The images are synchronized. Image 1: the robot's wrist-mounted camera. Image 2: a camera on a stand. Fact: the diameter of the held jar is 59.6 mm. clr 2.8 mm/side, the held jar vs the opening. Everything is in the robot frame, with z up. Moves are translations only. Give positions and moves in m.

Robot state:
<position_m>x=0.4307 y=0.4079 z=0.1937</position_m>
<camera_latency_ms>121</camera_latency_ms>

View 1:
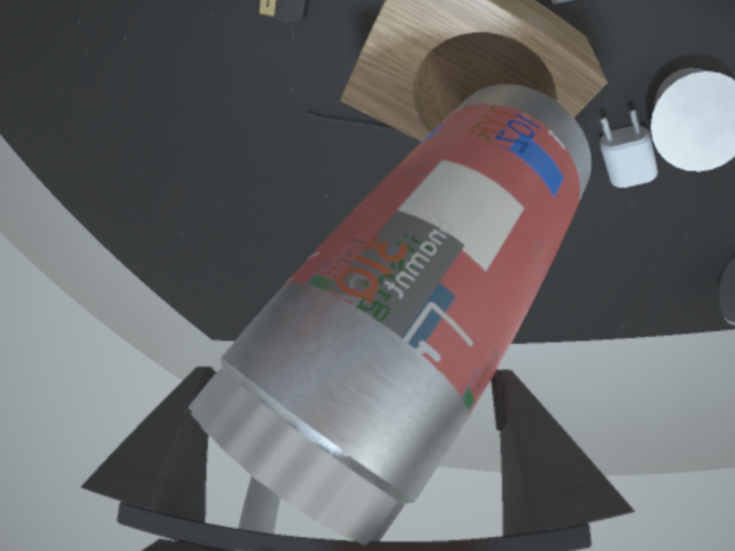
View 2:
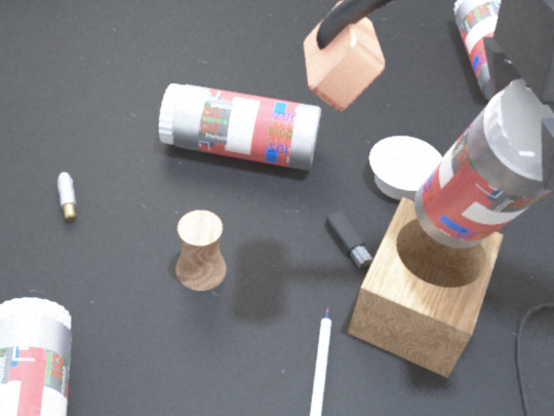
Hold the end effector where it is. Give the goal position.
x=0.4307 y=0.4079 z=0.1937
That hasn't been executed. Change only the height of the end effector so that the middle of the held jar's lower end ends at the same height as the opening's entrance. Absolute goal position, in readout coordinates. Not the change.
x=0.4307 y=0.4079 z=0.1675
